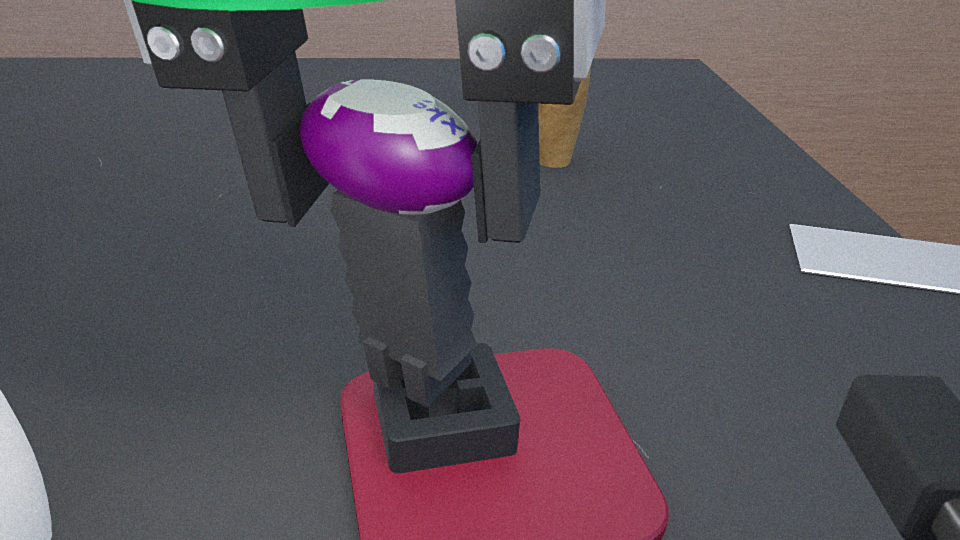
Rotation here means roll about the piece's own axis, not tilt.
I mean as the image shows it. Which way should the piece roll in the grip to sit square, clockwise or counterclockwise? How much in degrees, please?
Counterclockwise, 21°
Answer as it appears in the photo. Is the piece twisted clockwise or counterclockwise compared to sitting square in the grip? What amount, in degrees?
Clockwise, 21°
